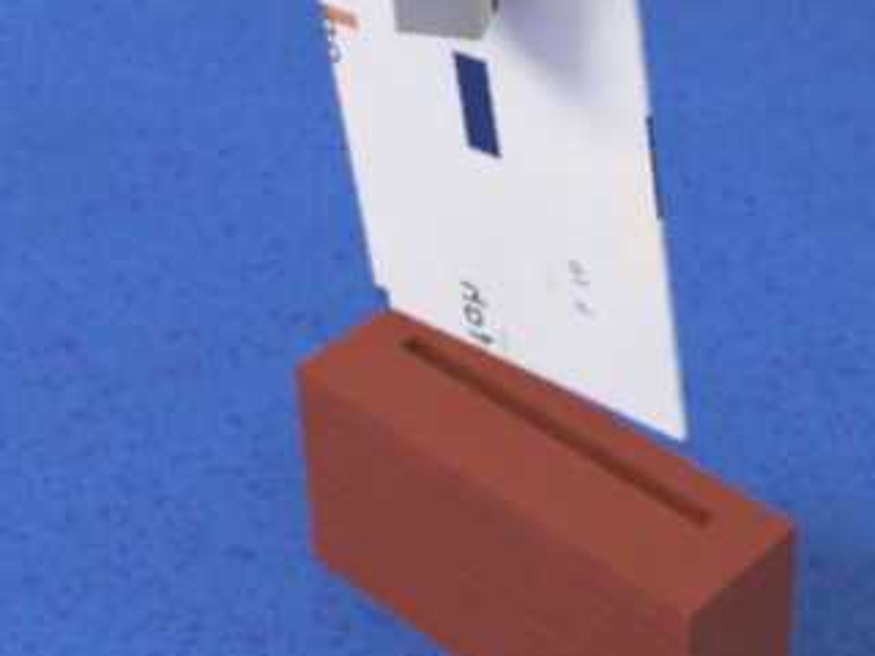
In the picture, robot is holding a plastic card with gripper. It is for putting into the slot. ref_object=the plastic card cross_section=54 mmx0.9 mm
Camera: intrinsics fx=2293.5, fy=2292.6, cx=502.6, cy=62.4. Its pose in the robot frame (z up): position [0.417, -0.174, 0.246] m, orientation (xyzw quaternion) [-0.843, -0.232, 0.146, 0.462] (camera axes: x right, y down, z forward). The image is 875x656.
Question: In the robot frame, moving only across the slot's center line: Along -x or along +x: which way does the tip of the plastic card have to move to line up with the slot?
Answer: +x
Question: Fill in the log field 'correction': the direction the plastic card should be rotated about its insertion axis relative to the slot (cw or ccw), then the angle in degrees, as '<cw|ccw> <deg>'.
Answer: cw 2
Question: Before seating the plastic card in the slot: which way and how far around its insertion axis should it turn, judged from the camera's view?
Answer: clockwise 2°
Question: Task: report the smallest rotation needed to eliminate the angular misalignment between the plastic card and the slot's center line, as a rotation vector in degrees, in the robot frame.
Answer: [-2, 5, 0]
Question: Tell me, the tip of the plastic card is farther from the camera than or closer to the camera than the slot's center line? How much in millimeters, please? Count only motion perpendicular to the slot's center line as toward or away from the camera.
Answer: 2.7 mm closer
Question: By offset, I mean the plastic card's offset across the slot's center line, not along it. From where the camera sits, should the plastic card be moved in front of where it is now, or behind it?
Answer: behind
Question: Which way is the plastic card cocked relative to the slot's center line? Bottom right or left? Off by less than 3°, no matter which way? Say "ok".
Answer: Right
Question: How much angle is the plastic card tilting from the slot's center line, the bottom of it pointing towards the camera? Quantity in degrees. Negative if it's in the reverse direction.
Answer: 1
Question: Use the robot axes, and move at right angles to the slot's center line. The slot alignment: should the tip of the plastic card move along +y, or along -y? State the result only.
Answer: +y
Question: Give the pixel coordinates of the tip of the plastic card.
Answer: x=525, y=366
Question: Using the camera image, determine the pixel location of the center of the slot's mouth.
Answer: x=550, y=426
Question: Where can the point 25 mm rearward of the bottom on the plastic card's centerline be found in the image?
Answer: x=500, y=212
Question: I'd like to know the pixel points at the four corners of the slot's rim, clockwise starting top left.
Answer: x=399, y=345, x=414, y=335, x=716, y=515, x=702, y=527
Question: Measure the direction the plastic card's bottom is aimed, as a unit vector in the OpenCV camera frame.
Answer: [0.13, 0.85, 0.51]
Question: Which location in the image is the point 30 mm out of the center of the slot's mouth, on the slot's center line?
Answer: x=545, y=250
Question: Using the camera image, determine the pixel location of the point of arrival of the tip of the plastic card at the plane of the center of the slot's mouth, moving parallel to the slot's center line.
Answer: x=527, y=440
